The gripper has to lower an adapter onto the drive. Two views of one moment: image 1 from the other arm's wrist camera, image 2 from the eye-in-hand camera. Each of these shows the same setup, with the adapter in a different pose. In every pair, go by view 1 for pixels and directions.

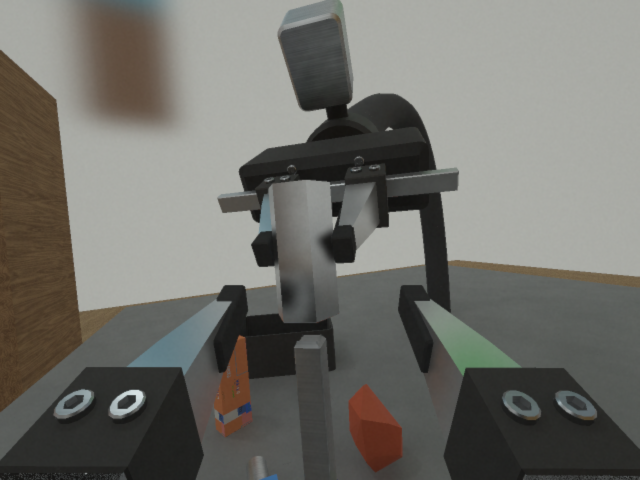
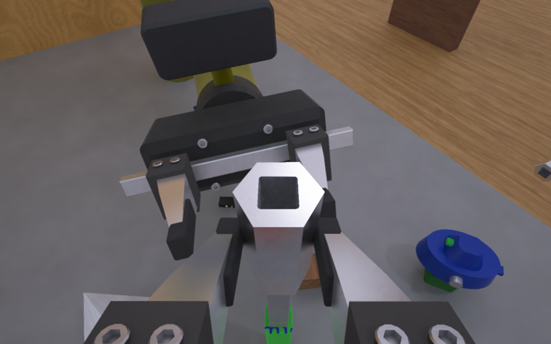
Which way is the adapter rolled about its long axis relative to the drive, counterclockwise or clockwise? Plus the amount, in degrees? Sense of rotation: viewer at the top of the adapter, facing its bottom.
0 degrees

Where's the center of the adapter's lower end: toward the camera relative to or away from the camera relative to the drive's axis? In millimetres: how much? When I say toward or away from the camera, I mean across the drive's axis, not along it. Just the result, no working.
0.0 mm

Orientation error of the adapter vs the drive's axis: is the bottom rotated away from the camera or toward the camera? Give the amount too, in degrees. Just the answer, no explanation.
0 degrees

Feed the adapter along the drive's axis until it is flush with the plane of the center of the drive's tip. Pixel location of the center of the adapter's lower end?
(310, 337)

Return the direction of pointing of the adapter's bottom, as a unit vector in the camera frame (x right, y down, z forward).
[0.08, 1.00, 0.04]

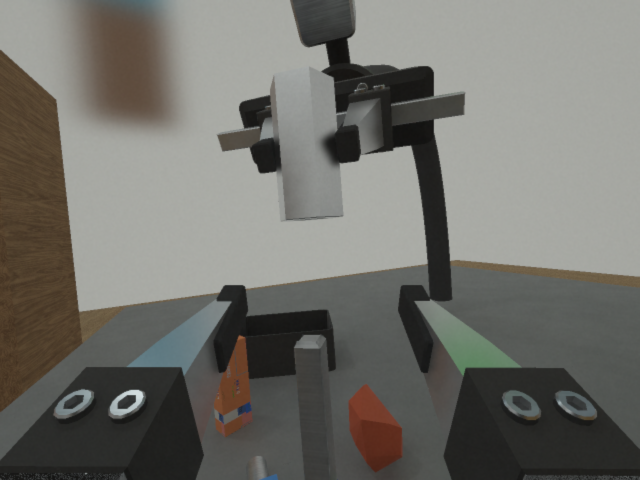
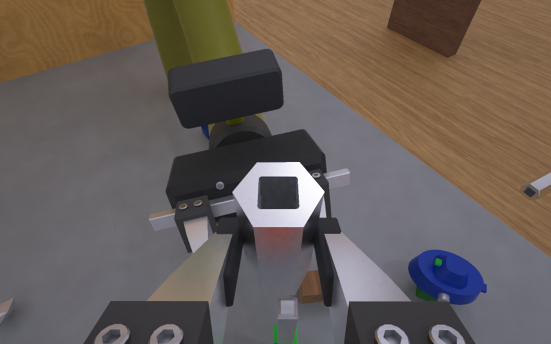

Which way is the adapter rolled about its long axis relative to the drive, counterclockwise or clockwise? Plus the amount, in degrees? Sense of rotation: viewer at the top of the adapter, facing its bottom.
0 degrees

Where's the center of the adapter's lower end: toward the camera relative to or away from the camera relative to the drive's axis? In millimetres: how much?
Toward, 2.5 mm

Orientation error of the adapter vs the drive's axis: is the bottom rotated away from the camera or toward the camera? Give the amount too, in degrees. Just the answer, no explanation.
0 degrees

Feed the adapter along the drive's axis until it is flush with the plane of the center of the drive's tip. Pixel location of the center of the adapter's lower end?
(320, 339)

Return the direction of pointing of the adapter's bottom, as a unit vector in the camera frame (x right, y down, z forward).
[0.08, 1.00, 0.04]

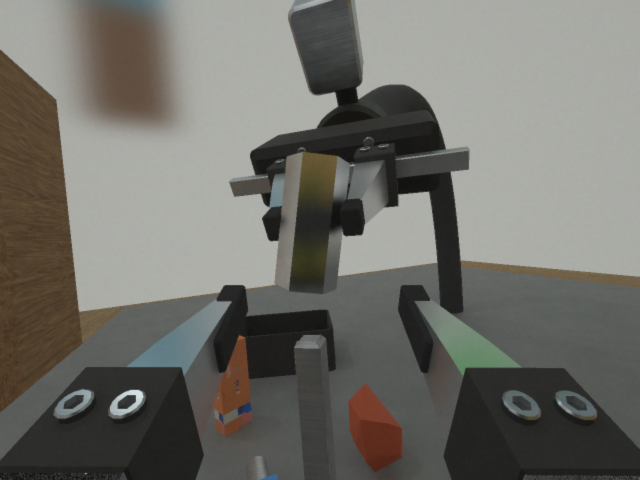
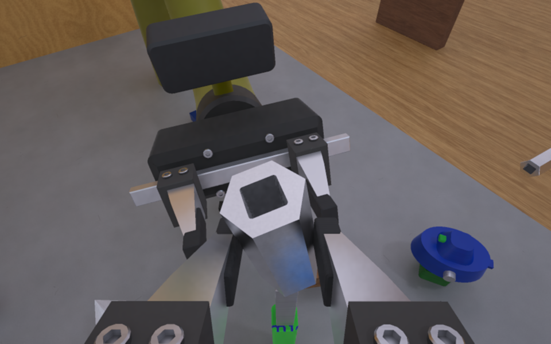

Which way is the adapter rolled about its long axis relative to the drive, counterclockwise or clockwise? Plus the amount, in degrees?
Counterclockwise, 17 degrees

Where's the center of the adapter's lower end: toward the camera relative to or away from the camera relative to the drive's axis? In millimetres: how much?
Away, 2.4 mm

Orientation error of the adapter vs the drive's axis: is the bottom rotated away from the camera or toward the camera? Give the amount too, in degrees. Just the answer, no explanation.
Away, 1 degree

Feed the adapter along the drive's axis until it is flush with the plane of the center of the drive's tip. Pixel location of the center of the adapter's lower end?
(309, 335)

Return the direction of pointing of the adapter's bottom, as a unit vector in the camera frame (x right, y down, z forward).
[-0.10, 0.99, 0.05]
